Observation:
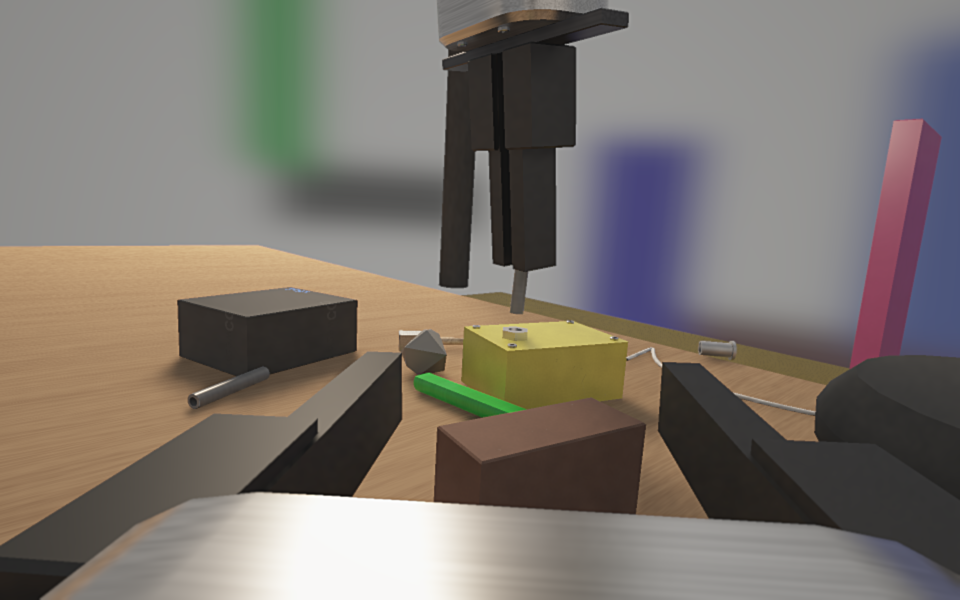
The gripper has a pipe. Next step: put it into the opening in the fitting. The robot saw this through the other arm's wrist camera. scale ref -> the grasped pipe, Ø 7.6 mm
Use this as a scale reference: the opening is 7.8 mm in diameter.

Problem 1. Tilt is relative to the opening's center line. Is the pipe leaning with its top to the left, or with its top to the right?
Top to the right
